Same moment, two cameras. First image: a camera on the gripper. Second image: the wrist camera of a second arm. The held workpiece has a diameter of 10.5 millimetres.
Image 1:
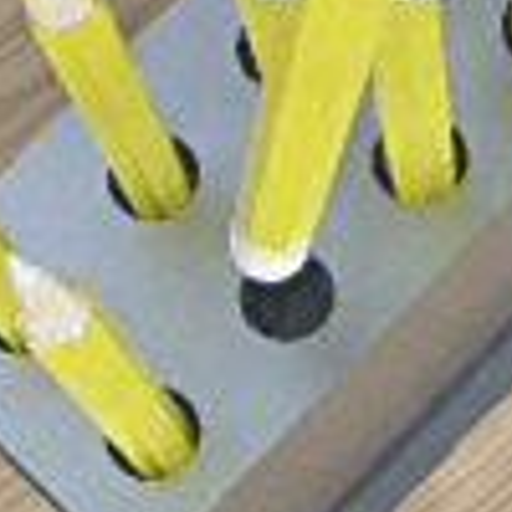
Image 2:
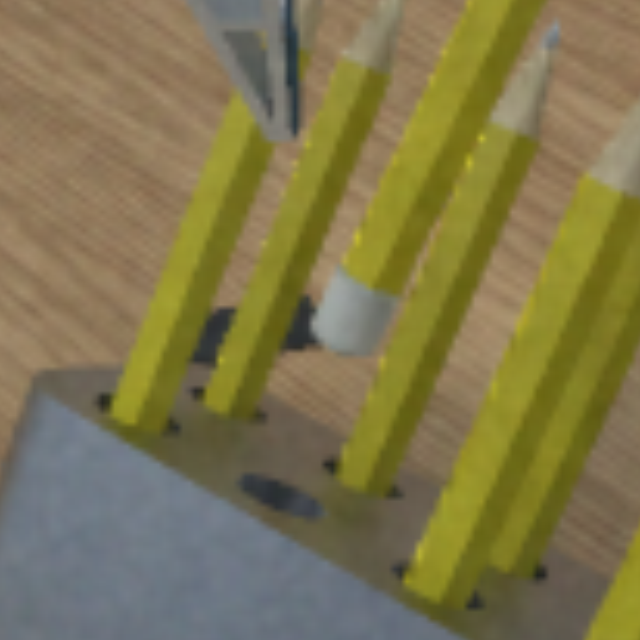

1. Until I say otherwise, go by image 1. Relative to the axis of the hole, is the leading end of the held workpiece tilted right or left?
left
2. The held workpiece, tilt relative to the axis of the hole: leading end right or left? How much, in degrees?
left, 11 degrees
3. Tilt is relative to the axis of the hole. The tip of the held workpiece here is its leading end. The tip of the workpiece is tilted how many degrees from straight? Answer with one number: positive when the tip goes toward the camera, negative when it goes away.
-5°
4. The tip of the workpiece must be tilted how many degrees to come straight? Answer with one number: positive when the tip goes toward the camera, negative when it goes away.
+5°
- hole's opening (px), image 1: (286, 295)
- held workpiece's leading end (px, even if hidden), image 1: (267, 245)
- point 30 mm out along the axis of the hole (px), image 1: (260, 229)
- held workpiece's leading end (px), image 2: (340, 342)
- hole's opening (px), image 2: (281, 496)
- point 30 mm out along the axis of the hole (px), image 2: (355, 320)
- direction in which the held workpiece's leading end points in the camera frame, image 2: [-0.40, 0.81, 0.43]
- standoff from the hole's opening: 26.2 mm
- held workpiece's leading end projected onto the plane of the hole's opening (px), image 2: (276, 496)
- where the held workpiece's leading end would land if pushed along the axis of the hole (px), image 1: (290, 301)
